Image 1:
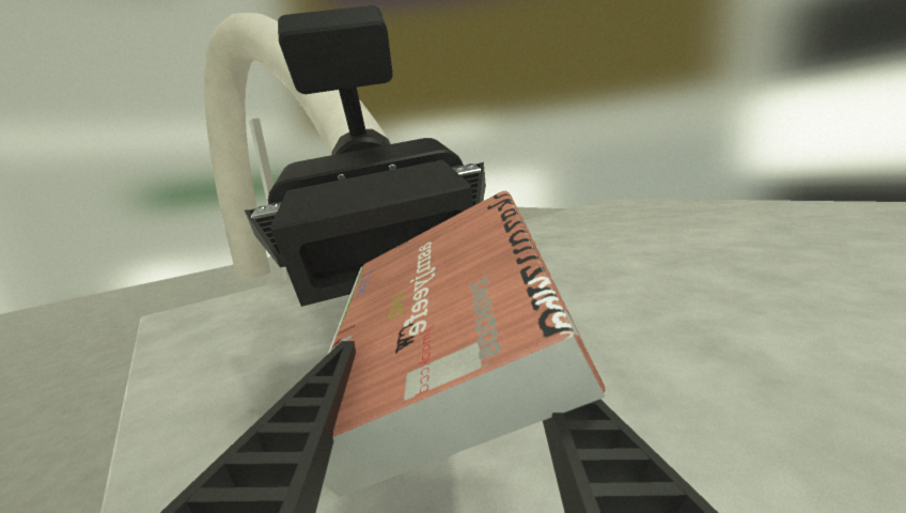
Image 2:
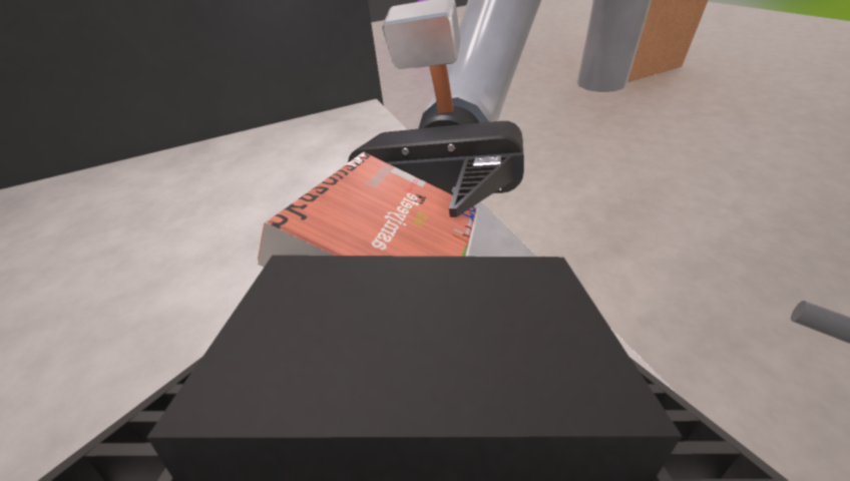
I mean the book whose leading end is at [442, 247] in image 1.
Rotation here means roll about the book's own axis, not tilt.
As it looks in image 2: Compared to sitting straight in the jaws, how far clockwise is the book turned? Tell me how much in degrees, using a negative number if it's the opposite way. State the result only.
30.3
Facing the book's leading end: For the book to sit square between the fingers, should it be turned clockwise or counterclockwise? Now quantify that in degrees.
counterclockwise, 30.3°
